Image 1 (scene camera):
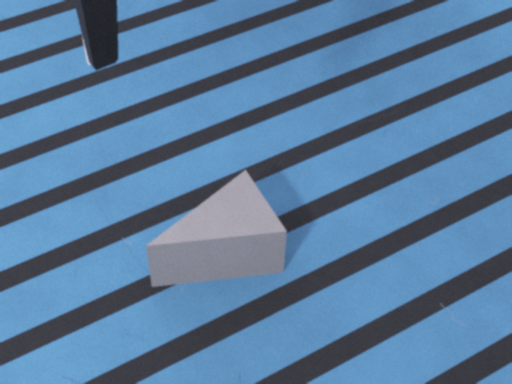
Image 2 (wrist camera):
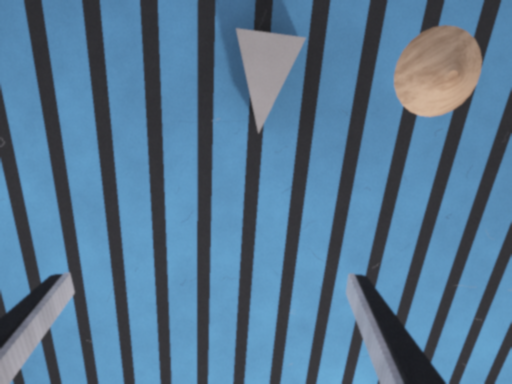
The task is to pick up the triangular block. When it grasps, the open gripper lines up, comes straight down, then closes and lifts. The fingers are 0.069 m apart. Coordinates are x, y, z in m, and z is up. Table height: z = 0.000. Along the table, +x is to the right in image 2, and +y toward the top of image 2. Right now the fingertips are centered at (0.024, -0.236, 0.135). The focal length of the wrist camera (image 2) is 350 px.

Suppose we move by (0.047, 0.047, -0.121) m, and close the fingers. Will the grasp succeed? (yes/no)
no

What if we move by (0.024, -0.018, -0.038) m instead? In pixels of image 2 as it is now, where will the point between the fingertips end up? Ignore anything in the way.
(287, 257)

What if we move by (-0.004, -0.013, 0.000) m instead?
(196, 323)
